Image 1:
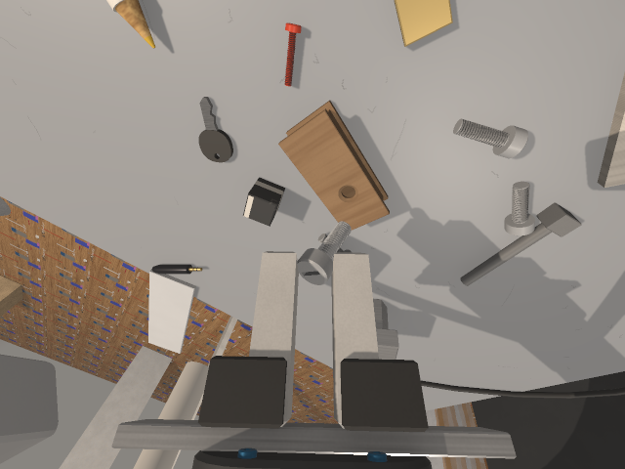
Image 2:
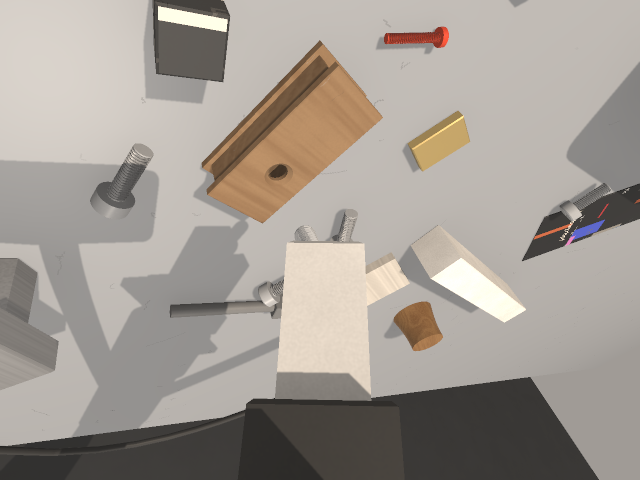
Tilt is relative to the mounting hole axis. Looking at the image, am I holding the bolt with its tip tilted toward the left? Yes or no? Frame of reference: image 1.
No
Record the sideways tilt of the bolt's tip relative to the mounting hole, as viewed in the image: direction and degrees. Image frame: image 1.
Right, 21°
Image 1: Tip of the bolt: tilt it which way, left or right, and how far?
21° to the left
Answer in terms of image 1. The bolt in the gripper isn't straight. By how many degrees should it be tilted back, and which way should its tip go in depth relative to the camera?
4°, tip away from the camera
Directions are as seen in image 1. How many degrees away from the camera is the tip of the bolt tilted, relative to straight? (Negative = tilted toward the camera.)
-4°
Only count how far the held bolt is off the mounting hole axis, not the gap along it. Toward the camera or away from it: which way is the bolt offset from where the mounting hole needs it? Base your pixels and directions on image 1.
Toward
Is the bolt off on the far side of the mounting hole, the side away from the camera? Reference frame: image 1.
No
